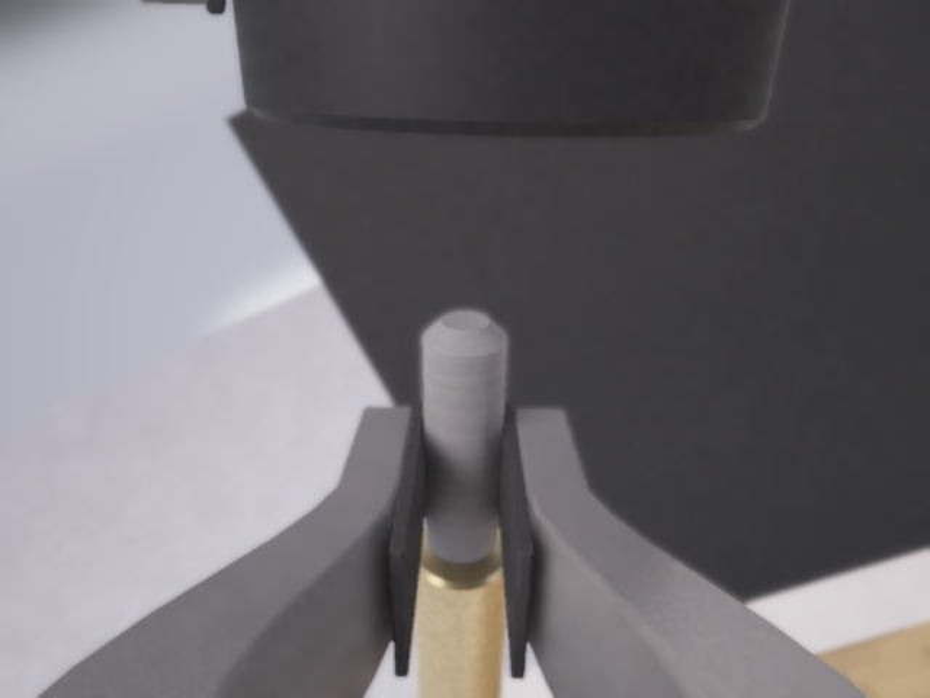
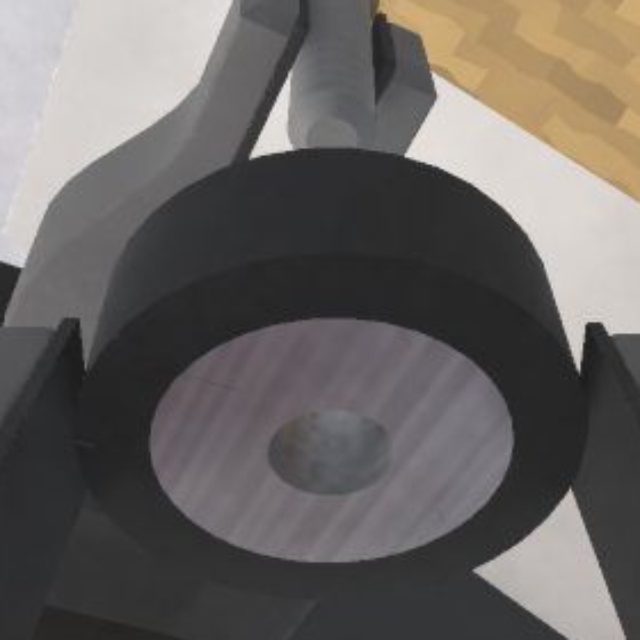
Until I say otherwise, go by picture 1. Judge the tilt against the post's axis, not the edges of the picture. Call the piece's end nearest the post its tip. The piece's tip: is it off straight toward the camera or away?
Toward, by 3°.
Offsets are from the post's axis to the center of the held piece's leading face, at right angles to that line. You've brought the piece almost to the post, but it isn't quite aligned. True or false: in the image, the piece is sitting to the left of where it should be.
False
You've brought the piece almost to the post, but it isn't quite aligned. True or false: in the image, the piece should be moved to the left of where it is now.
True
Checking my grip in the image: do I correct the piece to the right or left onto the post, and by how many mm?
Left, 2.8 mm
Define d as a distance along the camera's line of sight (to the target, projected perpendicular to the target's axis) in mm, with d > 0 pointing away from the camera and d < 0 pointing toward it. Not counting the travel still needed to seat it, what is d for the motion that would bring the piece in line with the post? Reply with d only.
6.0
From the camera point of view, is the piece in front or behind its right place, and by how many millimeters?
In front, 6.0 mm
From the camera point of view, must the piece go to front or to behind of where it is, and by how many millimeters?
To behind, 6.0 mm
